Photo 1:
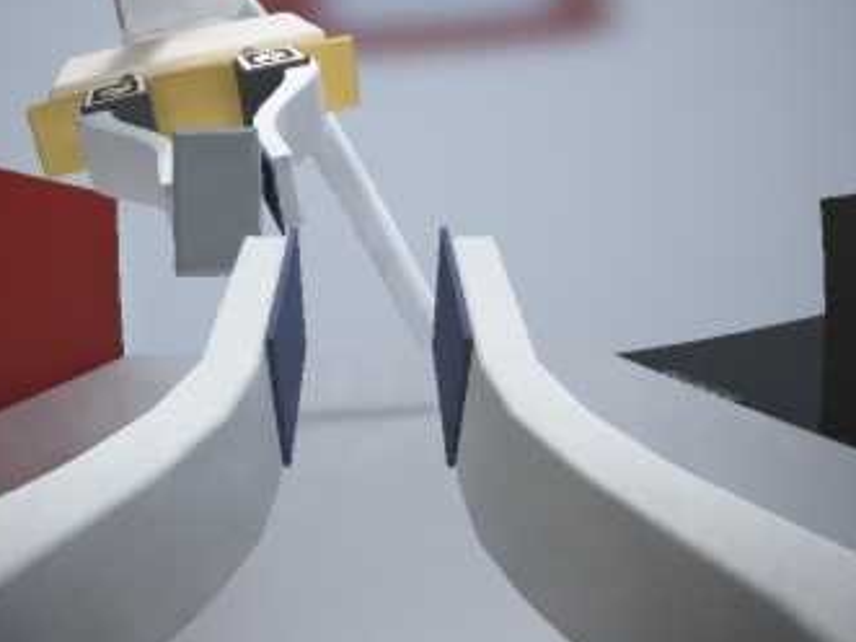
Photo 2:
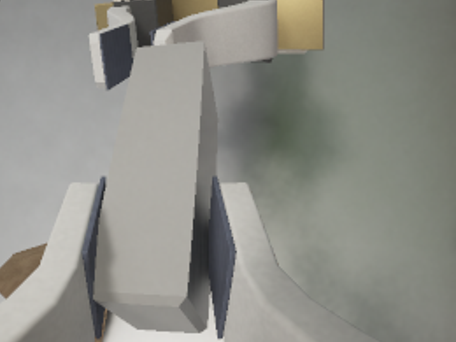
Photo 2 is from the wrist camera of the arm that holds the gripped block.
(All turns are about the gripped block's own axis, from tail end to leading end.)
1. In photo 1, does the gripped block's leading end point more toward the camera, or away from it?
Toward
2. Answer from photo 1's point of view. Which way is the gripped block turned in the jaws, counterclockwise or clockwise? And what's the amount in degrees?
Clockwise, 13 degrees
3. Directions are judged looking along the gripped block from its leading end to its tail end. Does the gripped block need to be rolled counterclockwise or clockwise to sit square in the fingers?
Counterclockwise
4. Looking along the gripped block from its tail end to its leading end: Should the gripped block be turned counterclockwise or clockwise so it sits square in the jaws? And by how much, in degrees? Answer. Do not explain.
Clockwise, 13 degrees
